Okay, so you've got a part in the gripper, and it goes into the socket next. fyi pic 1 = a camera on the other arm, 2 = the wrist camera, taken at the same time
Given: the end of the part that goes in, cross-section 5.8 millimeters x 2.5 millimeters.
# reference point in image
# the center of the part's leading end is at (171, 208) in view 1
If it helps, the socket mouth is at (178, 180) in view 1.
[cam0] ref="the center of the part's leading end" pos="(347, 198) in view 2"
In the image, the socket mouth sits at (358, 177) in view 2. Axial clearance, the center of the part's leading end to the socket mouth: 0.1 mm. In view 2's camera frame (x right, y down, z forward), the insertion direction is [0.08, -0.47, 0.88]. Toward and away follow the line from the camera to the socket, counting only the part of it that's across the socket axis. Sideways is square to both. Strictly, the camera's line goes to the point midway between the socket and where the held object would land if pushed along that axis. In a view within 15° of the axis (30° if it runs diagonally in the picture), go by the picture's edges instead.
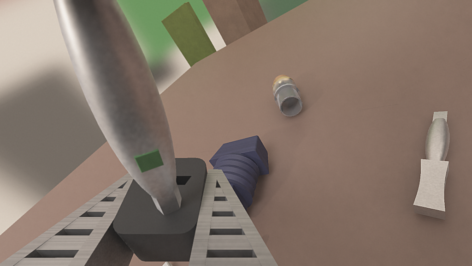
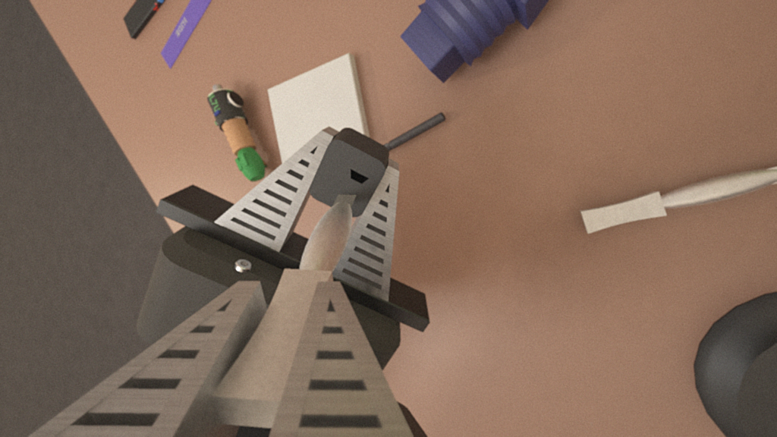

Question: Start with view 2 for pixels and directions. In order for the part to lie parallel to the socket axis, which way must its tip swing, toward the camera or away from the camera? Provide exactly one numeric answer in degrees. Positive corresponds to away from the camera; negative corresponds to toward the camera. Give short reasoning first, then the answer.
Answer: If it were straight, the part would be seen about 27° from end-on
It's seen about 27° from end-on
Its rear end leans 27 - 27 = 0°
=> 0

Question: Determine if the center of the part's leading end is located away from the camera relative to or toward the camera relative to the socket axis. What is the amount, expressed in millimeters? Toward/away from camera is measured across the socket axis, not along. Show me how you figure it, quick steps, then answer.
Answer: View 2: tip at (347, 198), socket at (358, 177)
View 1: tip at (171, 208), socket at (178, 180)
Let g be the gap along the axis, d the offset away from view 2's camera, and s the offset to the right in view 2
s ≈ -0.3 mm
In view 2 it looks 7.4 mm out along the axis: 0.4 g + 0.92 d = 7.4
In view 1 it looks -5.4 mm out along the axis: 0.64 g - 0.71 d - 0.3 s = -5.4
Solving: g = 0.2 mm, d = 7.9 mm
=> 7.9 mm away

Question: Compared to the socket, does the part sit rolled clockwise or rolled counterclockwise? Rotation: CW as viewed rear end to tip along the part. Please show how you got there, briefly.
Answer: Across its tip, its midline runs from (339, 197) to (356, 198)
Matched to the socket, that would run from (339, 194) to (355, 202)
So it's rolled about 28° counterclockwise
=> counterclockwise
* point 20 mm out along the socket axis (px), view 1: (159, 118)
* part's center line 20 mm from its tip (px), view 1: (145, 145)
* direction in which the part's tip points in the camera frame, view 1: [0.02, 0.77, 0.64]
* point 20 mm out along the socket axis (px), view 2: (345, 205)
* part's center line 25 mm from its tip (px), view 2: (329, 239)
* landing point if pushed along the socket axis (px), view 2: (347, 197)
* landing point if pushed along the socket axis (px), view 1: (171, 208)

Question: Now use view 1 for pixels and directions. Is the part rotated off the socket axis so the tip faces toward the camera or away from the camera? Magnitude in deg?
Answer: 0 degrees
